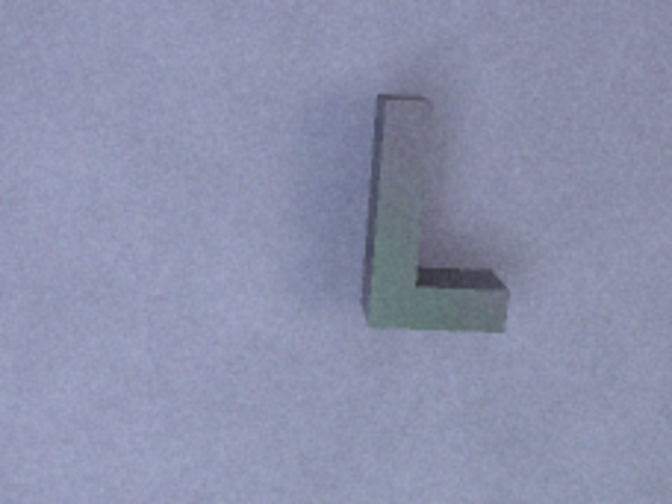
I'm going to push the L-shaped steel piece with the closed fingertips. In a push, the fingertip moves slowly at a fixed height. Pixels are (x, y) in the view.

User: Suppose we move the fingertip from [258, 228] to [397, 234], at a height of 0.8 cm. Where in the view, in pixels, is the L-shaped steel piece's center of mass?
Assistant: [412, 238]

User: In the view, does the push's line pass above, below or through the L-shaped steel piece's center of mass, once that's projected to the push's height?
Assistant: Through it

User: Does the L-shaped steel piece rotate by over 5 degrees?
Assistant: No
